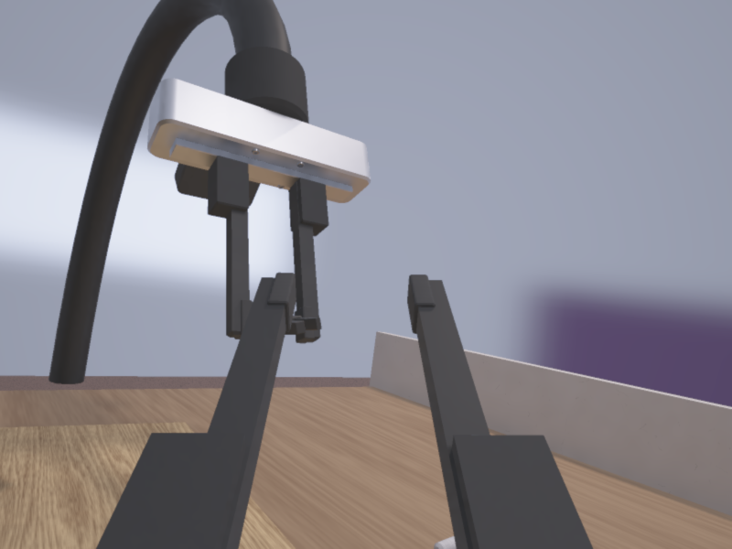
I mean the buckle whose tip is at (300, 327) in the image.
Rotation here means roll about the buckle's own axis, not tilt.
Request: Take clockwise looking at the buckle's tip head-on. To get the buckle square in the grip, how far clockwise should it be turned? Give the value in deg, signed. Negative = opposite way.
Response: 15
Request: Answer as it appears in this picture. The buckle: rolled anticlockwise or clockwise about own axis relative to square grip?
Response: Anticlockwise
